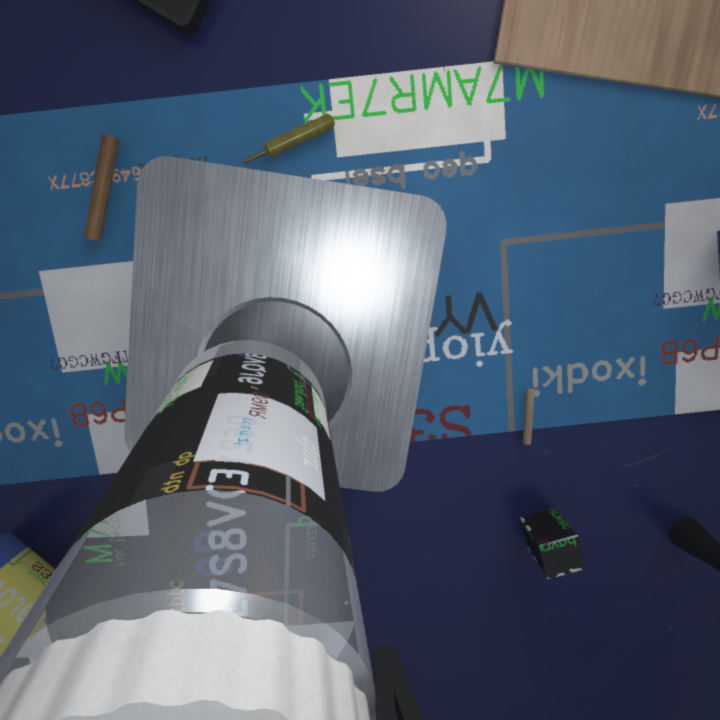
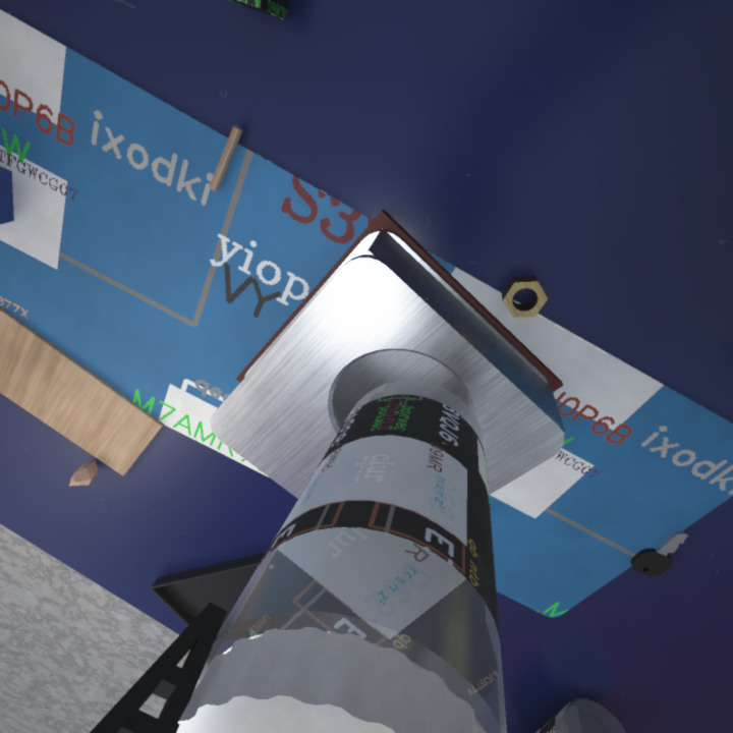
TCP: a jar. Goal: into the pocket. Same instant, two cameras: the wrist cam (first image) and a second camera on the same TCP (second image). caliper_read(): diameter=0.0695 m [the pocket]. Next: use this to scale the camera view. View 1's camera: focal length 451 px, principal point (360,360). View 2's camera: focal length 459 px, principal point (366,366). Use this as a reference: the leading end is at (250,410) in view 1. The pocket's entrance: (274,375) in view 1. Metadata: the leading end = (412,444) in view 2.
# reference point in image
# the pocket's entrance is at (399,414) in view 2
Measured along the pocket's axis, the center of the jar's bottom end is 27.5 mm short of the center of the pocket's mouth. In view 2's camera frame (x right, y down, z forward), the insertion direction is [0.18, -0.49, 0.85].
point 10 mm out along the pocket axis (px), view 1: (270,380)
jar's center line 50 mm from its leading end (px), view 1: (236,479)
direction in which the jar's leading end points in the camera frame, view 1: [-0.15, -0.33, 0.93]
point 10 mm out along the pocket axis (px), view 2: (396,426)
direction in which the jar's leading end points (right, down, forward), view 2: [0.21, -0.30, 0.93]
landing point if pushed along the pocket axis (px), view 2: (418,409)
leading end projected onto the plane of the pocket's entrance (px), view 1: (263,393)
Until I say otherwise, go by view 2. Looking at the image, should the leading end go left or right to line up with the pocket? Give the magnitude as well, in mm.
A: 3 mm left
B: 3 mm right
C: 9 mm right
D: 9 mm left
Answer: D
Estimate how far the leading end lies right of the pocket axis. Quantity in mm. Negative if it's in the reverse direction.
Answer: 9
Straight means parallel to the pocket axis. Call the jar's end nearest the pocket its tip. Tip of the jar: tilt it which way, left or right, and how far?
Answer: 3° to the left
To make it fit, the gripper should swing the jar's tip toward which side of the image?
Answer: Left
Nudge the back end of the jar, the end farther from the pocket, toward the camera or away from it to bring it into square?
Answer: Away from it
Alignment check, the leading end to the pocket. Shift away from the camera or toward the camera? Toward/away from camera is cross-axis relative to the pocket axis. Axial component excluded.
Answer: away
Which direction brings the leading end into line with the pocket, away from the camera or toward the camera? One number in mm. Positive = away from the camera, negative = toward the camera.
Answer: 5
